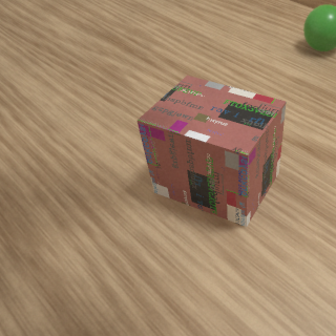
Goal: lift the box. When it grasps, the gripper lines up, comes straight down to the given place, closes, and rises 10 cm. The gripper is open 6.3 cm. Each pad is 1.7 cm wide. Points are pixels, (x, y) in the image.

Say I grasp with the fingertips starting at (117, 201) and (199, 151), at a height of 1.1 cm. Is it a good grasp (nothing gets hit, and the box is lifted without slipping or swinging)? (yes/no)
no
